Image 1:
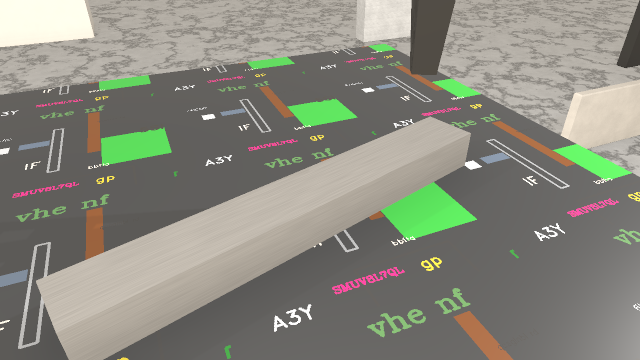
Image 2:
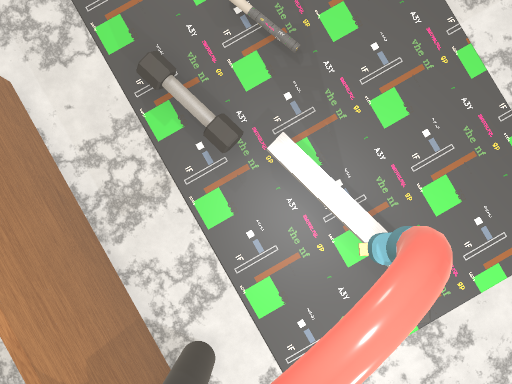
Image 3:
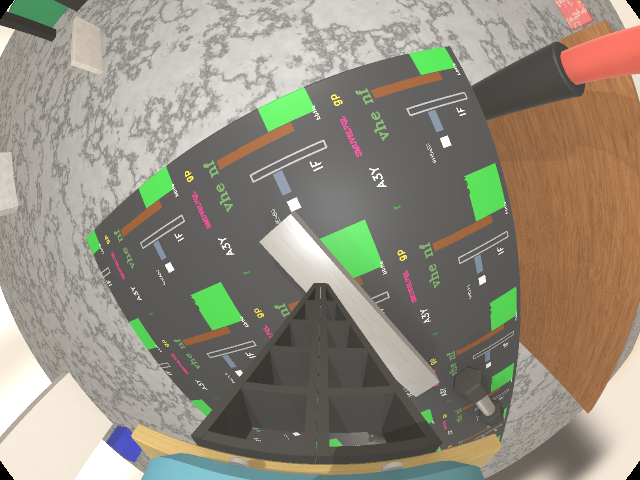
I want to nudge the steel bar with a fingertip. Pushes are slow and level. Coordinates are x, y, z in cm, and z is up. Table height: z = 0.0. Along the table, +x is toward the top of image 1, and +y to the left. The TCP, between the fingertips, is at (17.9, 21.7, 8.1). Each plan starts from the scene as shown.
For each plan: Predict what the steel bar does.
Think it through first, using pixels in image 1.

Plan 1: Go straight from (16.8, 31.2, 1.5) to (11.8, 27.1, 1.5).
Center of mass: (303, 208)
Path: (272, 174) to (335, 221)
Looking along the push, its line passes 0.6 cm left of the center of mass.
Pushing on the left turns it clockwise.
Answer: It slides, and turns clockwise by about 20° (seen from above).

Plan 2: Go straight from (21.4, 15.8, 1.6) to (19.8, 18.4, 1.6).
Center of mass: (303, 208)
Path: (481, 139) to (453, 150)
The line of the push goes through the center of mass.
That leaves almost no lever to turn it.
Answer: It slides along with almost no turn.

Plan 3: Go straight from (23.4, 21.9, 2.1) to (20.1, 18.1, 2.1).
Center of mass: (303, 208)
Path: (397, 122) to (457, 142)
Looking along the push, its line passes 12.4 cm left of the center of mass.
Pushing on the left turns it clockwise.
Answer: It slides, and turns clockwise by about 15° (seen from above).
